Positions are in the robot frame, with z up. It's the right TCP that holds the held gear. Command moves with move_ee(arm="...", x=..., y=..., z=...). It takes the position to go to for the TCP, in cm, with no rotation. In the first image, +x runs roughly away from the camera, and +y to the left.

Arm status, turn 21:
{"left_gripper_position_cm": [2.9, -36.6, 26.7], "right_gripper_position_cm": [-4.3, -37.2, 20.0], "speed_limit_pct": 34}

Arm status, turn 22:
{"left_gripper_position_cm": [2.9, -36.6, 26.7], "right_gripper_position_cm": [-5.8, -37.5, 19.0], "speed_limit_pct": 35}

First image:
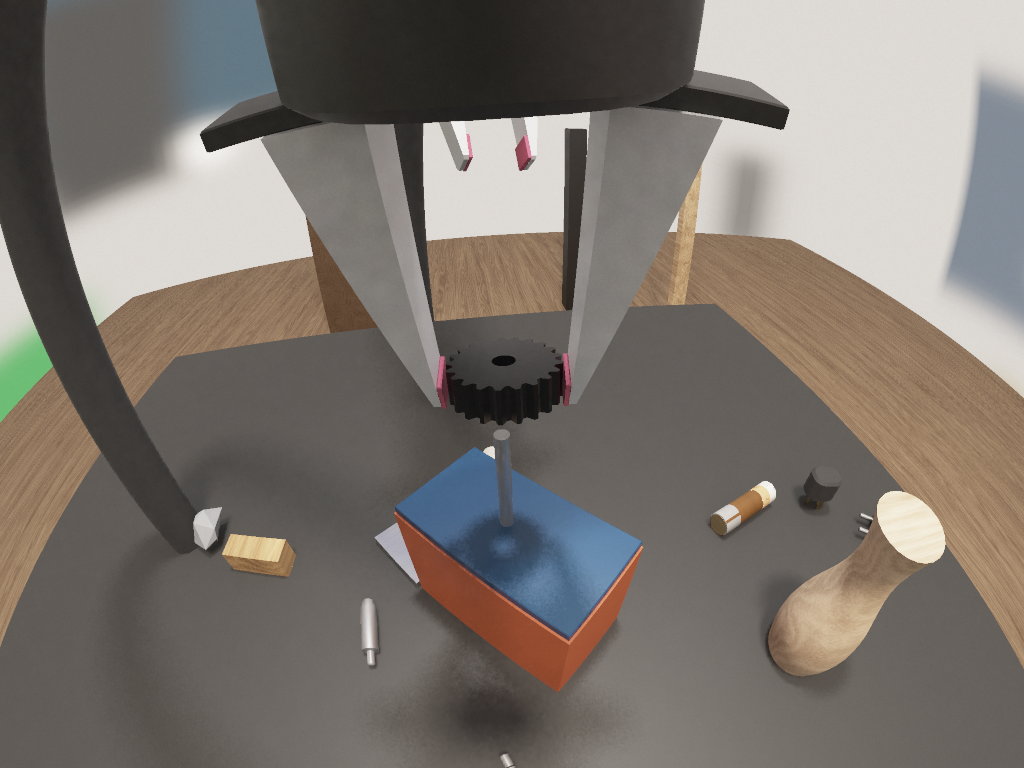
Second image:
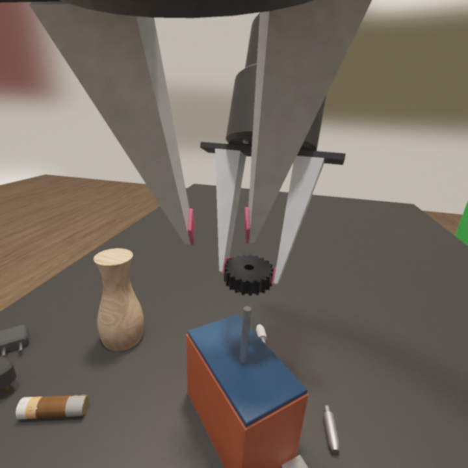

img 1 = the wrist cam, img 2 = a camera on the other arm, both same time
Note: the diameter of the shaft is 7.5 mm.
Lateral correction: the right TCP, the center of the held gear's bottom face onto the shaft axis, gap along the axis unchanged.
move_ee(arm="right", x=-5.3, y=-37.2, z=19.0)

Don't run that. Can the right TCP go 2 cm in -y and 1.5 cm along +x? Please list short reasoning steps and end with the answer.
Now at [-5.8, -37.5, 19.0]
Move by [1.5, -2.0, 0.0]
x: -5.8 + 1.5 = -4.3
y: -37.5 - 2.0 = -39.5
z: 19.0 + 0.0 = 19.0
Answer: move_ee(arm="right", x=-4.3, y=-39.5, z=19.0)

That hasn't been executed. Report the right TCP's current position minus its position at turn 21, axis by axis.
[-1.5, -0.3, -1.0]

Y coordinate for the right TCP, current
-37.5 cm
